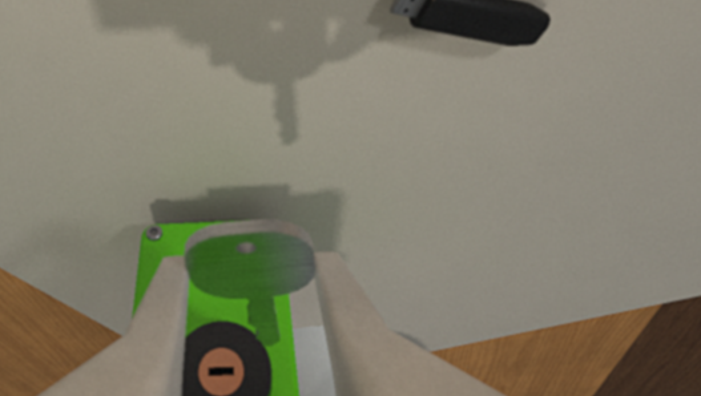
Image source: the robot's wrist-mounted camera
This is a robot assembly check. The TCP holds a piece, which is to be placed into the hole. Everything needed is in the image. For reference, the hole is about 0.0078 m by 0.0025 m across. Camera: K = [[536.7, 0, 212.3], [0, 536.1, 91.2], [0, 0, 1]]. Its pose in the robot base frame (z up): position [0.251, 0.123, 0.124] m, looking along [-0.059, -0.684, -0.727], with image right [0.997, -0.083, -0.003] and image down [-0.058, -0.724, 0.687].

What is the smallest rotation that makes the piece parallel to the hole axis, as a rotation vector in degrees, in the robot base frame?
[0, 0, -4]
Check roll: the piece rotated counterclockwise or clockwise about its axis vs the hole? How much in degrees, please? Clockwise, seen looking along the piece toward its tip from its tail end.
0°
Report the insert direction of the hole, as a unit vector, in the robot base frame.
[0.00, -1.00, 0.00]
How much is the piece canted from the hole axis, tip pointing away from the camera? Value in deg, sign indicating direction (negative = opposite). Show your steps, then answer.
Tip at (267, 342)
50 mm back along its center line: (246, 242)
If it were straight, that would be at (263, 243)
The difference has a component of 2.8 px farther from the camera
At about 4.41 px/mm, that's 2.8 / 4.41 = 0.6 mm
Its tail end leans asin(0.6 / 50) = 1° that way, so its tip points closer to the camera
So: -1
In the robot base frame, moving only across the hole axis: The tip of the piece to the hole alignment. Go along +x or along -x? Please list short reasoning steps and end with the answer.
Move right ≈ -13.8 mm, along [1.00, 0.00, -0.08]
Move farther from the camera ≈ 1.8 mm, along [-0.08, 0.00, -1.00]
x: -13.8 × 1.0 + 1.8 × -0.08 = -13.9 mm
So: -x
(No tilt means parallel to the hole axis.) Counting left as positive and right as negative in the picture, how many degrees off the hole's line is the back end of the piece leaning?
4°
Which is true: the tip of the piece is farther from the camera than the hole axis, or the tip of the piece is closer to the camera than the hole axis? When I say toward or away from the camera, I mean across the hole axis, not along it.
Closer
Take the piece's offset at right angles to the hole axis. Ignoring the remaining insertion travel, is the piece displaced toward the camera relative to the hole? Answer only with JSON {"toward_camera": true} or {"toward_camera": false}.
{"toward_camera": true}
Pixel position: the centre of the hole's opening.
(221, 371)
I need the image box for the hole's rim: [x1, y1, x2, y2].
[207, 366, 234, 376]
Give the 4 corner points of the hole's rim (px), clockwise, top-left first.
(207, 367), (234, 366), (234, 375), (207, 376)
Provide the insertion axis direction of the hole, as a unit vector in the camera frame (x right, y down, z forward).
[0.08, 0.72, 0.68]
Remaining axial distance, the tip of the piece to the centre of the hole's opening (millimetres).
21.5 mm
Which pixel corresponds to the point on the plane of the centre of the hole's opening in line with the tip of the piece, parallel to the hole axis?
(268, 372)
